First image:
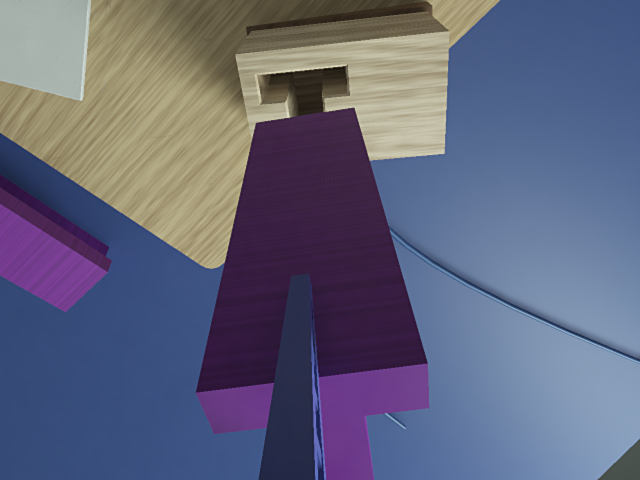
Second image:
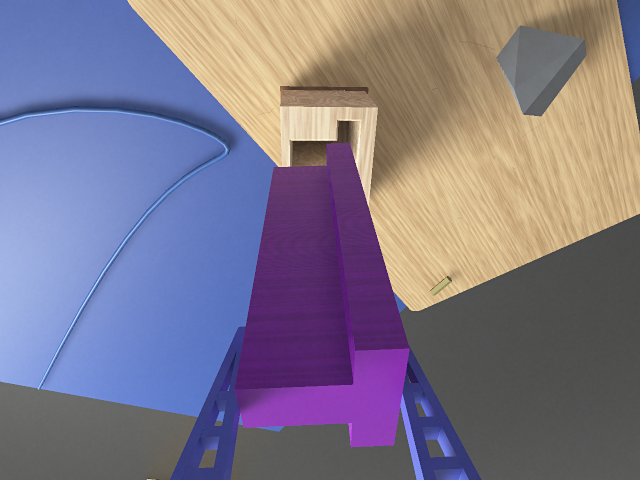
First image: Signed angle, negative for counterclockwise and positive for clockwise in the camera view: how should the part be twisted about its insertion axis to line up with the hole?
2°
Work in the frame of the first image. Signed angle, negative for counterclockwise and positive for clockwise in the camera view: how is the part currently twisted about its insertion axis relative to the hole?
-2°
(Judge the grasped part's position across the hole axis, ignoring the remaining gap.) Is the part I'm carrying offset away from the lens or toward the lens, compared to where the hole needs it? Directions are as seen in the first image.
It's offset away from the lens.
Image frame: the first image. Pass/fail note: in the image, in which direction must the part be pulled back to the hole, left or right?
Left
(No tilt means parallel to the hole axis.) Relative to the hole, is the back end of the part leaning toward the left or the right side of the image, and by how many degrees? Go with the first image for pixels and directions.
Toward the right side, 3 degrees
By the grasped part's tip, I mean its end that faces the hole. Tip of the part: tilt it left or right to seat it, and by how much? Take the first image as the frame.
Right by 3°
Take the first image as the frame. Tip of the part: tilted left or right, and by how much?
Left by 3°
